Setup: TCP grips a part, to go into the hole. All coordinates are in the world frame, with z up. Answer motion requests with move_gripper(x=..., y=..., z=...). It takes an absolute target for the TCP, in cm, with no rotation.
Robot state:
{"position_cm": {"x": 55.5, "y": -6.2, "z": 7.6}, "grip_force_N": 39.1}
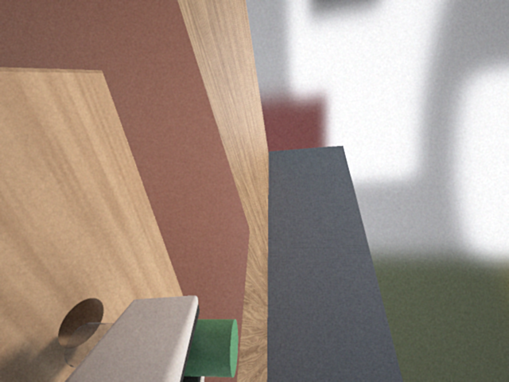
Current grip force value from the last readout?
39.1 N
